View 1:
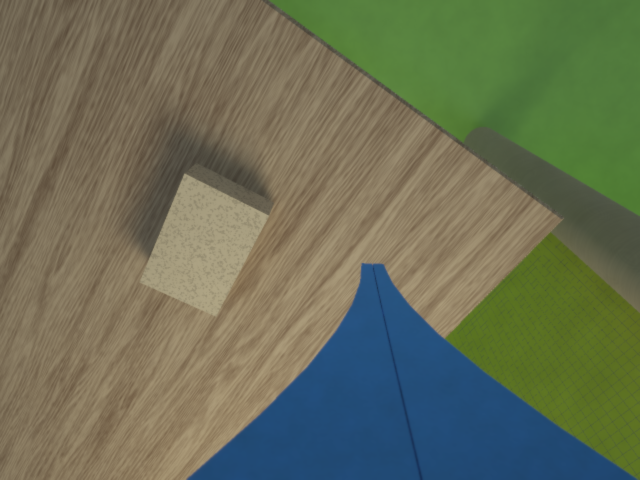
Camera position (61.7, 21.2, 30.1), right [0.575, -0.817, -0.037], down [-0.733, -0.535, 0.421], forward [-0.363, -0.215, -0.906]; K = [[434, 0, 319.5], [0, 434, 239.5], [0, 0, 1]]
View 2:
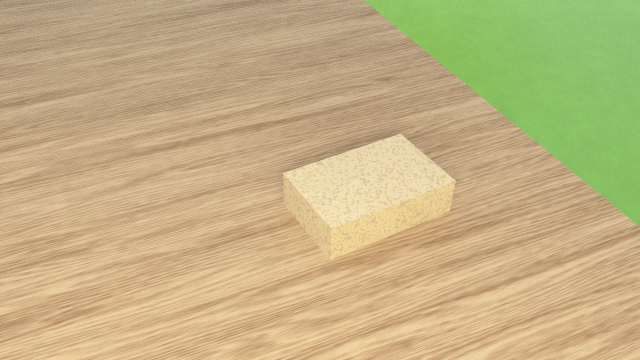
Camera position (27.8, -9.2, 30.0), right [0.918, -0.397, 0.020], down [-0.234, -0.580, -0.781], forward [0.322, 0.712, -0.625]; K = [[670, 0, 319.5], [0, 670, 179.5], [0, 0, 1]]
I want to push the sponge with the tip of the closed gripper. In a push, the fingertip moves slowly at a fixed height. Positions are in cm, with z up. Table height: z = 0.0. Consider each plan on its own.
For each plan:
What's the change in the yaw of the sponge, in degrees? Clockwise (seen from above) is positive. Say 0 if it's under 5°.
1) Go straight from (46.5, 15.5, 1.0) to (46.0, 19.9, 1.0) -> -18
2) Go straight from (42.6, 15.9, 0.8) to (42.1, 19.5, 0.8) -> 22
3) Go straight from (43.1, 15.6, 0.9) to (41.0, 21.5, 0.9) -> 41
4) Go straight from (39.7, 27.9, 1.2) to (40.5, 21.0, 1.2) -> -22
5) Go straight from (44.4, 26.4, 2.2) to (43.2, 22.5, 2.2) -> -19
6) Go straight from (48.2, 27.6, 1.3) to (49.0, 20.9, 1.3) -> 35
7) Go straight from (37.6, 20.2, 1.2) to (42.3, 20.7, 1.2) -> 0
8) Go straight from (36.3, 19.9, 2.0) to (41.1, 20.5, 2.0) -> 0
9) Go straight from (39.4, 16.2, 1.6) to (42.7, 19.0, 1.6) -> 0
